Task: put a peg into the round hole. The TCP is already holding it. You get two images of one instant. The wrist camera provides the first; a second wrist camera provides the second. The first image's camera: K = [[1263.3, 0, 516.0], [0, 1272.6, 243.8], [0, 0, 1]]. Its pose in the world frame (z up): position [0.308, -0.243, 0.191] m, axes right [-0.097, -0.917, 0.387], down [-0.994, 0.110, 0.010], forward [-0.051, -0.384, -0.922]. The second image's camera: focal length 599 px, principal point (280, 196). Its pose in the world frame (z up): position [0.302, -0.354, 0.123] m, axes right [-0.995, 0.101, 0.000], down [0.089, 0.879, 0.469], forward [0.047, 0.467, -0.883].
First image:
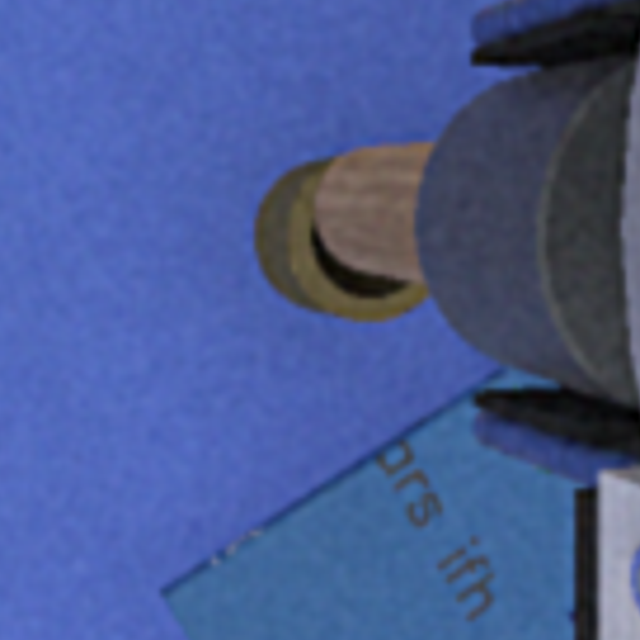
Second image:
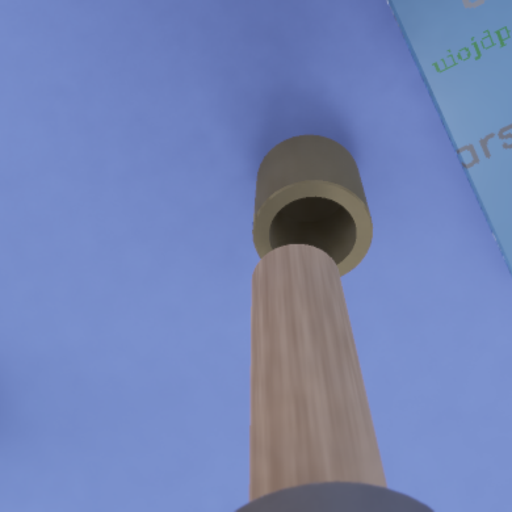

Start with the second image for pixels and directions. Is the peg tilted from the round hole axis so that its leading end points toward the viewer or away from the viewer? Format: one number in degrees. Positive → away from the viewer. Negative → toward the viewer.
+2
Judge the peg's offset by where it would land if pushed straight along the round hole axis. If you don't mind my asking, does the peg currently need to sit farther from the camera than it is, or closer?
closer
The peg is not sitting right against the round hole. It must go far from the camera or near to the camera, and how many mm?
Near to the camera, by 2.7 mm.
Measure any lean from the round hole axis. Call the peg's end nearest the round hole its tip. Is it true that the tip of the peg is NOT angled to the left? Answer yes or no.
no
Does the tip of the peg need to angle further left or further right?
Further right
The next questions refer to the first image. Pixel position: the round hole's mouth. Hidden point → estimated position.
(372, 236)
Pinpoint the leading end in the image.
(372, 209)
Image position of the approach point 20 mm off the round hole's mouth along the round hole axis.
(418, 237)
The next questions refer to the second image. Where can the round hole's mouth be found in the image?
(312, 235)
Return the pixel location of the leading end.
(295, 277)
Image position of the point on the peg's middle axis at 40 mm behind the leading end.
(314, 460)
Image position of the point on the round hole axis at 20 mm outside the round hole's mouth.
(318, 298)
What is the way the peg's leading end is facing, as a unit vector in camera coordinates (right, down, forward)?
[-0.04, -0.44, 0.90]
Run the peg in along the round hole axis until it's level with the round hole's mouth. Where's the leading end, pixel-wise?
(294, 247)
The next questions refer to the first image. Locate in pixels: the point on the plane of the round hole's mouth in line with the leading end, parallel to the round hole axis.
(351, 210)
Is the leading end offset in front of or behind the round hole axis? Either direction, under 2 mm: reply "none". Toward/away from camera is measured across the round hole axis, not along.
in front
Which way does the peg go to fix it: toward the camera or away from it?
Away from the camera, 2.9 mm.
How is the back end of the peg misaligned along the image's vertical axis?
Tilted down
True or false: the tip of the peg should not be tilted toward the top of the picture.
True
